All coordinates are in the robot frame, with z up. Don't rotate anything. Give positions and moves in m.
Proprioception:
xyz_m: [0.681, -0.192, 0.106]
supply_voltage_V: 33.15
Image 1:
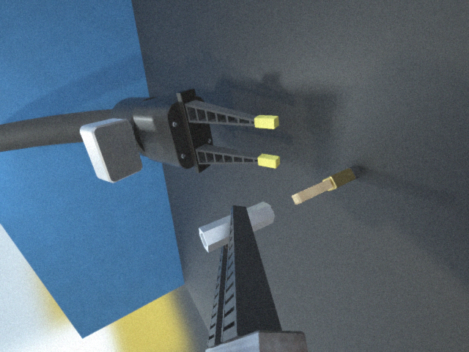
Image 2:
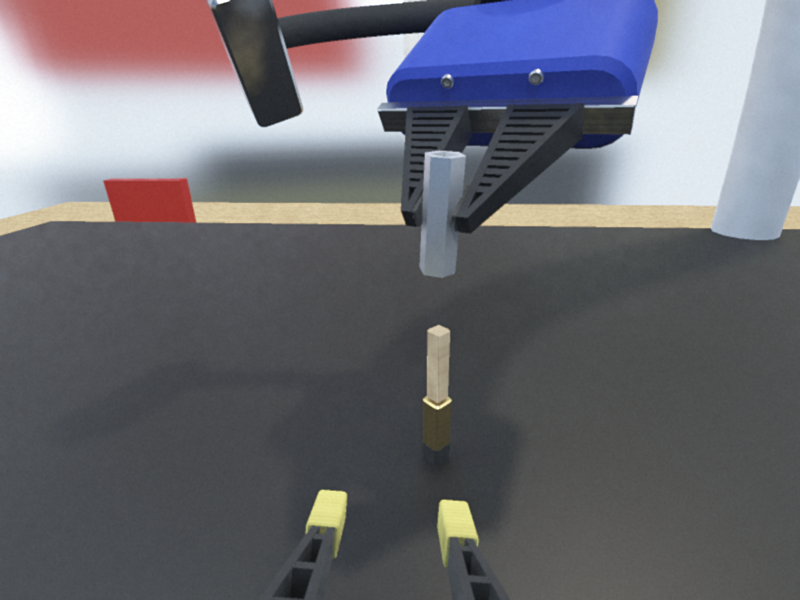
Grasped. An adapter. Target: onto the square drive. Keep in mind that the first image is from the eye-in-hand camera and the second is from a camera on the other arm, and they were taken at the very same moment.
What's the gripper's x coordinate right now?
0.681 m
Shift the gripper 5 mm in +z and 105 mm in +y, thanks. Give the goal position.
[0.681, -0.087, 0.111]
